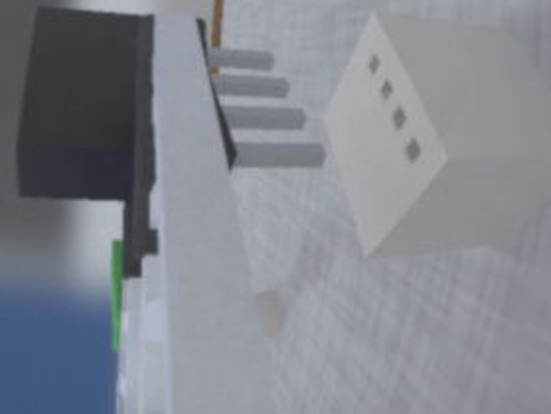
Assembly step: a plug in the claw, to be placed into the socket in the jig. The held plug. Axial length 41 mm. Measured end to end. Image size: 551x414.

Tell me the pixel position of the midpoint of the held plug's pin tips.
[293, 103]

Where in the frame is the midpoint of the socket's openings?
[391, 104]

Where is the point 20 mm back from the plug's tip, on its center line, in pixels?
[170, 97]

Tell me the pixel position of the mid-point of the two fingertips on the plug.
[159, 73]

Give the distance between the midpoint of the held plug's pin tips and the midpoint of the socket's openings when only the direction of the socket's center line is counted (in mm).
26.5

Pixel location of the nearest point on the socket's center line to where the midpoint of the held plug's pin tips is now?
[267, 97]

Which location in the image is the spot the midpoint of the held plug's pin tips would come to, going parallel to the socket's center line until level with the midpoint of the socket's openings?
[429, 109]

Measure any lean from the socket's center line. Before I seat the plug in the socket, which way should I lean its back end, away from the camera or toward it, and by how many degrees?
Away from the camera, by 6 degrees.

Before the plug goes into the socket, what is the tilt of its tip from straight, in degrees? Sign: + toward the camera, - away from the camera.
-6°

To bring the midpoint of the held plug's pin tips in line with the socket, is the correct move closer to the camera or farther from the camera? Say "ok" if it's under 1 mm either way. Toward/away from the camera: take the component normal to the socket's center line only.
farther

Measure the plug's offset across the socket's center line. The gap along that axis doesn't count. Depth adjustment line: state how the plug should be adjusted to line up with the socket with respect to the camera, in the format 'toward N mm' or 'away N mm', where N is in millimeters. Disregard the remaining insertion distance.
away 13.5 mm

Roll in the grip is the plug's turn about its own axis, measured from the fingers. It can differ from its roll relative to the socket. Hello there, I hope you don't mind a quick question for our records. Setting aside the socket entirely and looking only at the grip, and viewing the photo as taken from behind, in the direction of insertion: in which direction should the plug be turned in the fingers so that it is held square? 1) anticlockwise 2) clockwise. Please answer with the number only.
2

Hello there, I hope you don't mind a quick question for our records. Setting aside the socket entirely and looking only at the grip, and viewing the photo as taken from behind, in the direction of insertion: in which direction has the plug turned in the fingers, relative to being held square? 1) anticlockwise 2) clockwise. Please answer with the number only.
1

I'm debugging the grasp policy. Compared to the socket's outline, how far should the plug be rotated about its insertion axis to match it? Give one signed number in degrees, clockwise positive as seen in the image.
8°

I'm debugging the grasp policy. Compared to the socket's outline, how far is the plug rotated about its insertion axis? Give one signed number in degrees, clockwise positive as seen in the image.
-8°
